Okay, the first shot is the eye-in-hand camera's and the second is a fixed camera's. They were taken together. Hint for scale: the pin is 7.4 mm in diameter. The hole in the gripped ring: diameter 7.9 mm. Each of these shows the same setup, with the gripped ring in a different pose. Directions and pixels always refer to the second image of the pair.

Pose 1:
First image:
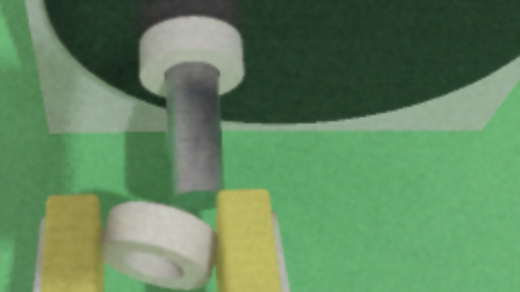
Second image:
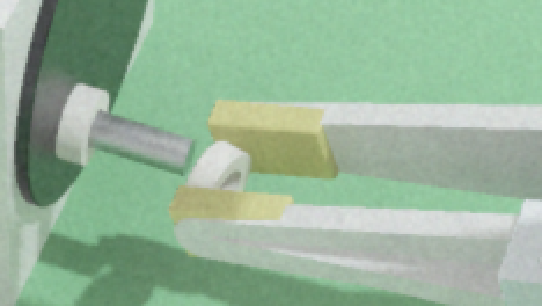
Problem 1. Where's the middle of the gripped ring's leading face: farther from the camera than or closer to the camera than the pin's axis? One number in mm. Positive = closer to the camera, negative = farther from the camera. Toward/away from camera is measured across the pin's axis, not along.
5

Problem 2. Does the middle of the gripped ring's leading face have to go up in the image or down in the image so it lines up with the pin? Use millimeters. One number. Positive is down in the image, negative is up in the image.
-2

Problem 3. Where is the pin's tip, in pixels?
[189, 157]

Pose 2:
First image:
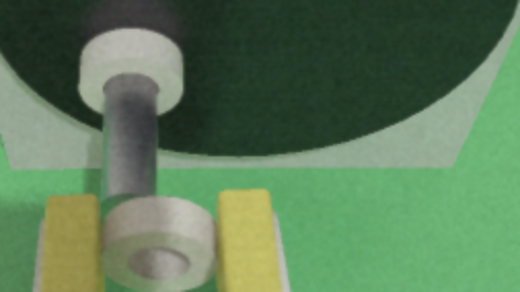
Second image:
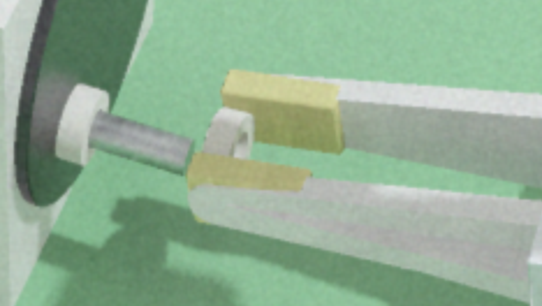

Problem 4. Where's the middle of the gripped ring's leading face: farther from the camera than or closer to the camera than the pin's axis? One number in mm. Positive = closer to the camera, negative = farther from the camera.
-2

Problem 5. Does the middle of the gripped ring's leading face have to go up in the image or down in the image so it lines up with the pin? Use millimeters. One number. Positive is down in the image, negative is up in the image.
4

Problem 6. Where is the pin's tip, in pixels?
[189, 157]

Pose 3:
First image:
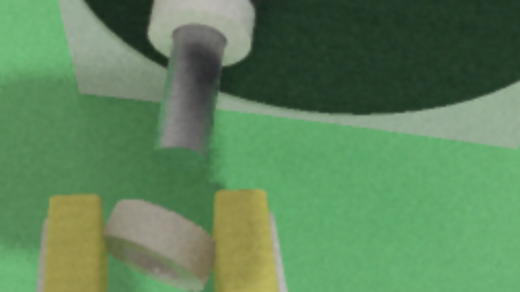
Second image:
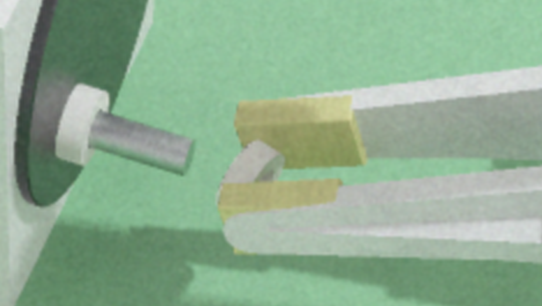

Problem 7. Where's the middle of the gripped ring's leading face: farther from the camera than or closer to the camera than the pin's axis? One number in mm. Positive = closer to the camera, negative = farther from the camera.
0

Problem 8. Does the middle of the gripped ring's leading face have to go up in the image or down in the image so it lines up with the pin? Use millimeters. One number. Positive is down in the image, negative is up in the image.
0

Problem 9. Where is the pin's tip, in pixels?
[189, 157]

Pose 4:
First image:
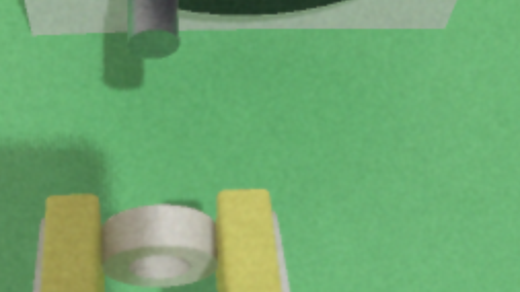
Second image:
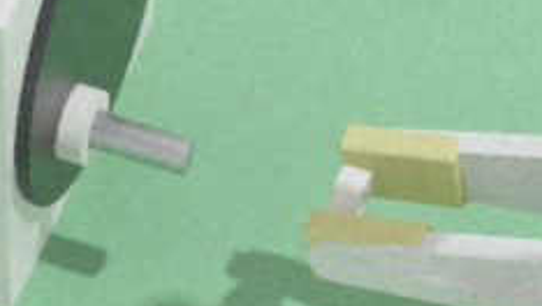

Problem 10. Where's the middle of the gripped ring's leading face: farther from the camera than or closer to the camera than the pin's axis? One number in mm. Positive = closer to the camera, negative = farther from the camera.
0

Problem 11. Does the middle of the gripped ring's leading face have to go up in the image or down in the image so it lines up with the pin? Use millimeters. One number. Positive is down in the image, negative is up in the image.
0

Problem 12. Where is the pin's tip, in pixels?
[189, 157]
